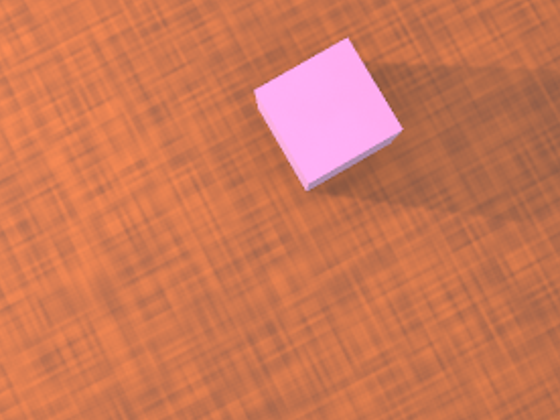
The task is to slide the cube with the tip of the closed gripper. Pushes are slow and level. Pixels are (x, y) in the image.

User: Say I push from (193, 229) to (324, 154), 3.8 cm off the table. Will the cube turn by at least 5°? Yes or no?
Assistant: Yes
